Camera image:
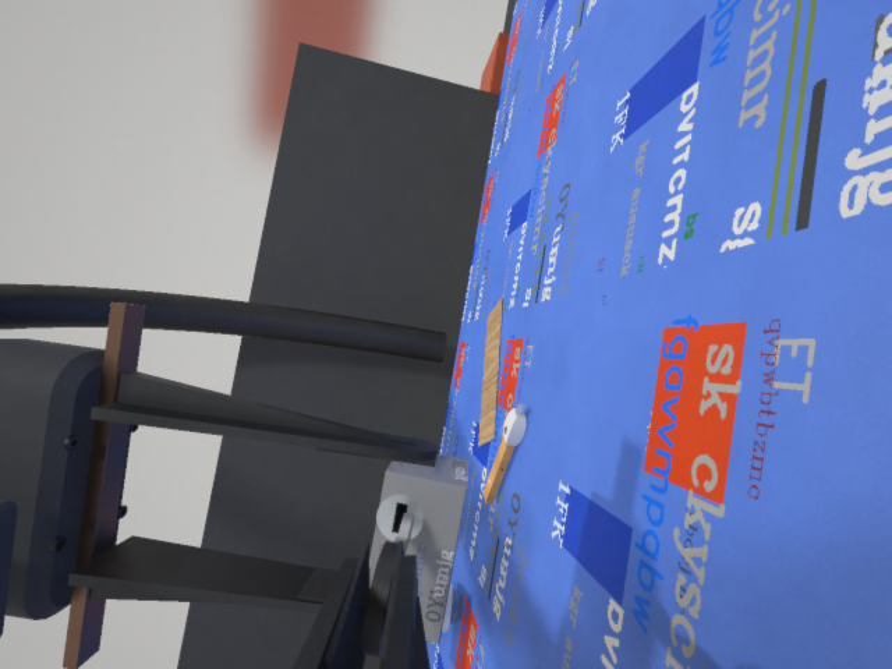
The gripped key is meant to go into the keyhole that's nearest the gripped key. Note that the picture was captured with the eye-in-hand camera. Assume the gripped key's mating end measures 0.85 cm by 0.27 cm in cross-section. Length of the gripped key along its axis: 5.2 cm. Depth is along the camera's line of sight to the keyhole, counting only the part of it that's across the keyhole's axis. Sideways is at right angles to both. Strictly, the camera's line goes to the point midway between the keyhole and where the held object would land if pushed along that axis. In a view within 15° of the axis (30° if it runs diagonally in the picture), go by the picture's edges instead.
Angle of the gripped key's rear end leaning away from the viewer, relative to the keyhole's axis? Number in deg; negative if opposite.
1
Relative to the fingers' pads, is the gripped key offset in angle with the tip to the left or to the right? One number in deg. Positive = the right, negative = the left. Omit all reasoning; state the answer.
5
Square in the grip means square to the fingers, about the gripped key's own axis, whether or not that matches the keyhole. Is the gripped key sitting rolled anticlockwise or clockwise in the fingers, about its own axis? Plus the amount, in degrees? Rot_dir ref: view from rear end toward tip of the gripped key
clockwise, 11 degrees
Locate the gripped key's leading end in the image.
(409,519)
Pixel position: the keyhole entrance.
(399,518)
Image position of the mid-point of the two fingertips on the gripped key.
(384,585)
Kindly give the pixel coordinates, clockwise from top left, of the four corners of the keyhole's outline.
(397,502), (408,504), (402,534), (391,532)
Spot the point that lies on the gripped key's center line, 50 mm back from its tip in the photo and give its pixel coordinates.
(375,618)
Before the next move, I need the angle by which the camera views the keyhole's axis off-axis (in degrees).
22 degrees
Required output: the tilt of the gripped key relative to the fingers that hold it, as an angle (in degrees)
6 degrees
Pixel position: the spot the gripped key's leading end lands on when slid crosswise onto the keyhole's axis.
(399,518)
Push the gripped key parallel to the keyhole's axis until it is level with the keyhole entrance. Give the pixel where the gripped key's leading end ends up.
(409,519)
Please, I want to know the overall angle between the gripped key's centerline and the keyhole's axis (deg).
1 degree
